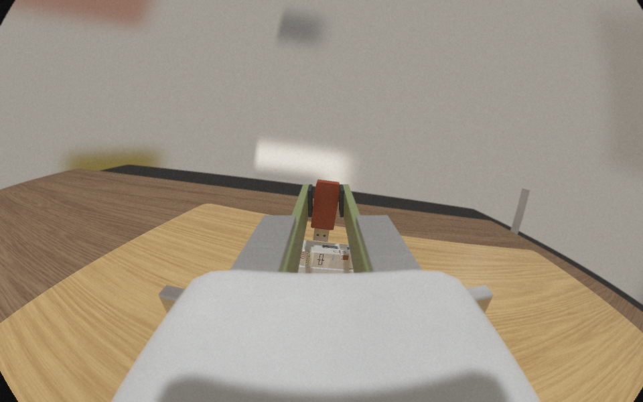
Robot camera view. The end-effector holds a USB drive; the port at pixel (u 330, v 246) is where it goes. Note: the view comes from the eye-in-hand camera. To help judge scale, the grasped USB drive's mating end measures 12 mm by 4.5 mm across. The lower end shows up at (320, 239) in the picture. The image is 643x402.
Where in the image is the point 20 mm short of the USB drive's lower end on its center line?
(323, 218)
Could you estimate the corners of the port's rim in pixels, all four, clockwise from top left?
(322, 244), (337, 246), (337, 249), (322, 247)
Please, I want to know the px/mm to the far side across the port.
0.5
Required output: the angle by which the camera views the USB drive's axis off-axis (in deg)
59
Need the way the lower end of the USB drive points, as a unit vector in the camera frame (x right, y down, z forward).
[-0.13, 0.92, 0.36]
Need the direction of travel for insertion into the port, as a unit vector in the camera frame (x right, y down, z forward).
[-0.15, 0.96, 0.23]
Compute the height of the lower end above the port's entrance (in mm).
5.3
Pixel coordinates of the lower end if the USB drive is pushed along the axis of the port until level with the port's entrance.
(319, 245)
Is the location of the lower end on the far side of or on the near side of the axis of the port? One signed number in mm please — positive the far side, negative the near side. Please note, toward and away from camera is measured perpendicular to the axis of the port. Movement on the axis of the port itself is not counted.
-1.0
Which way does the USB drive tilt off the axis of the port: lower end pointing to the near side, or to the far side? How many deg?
8 degrees to the far side
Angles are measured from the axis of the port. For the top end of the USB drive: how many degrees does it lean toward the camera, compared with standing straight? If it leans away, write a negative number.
+8°
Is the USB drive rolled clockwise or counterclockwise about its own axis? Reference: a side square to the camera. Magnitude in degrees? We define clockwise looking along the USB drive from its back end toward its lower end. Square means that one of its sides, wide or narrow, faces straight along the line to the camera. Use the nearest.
Unclear from this view: somewhere between 1 degree clockwise and 31 degrees counterclockwise. A closer look or another angle would help.
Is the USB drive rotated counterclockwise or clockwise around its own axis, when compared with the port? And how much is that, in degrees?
Can't tell exactly from this view: somewhere between 19 degrees clockwise and 14 degrees counterclockwise. A closer look or another angle would help.
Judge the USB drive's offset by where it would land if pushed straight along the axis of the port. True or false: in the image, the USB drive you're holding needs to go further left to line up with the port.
False
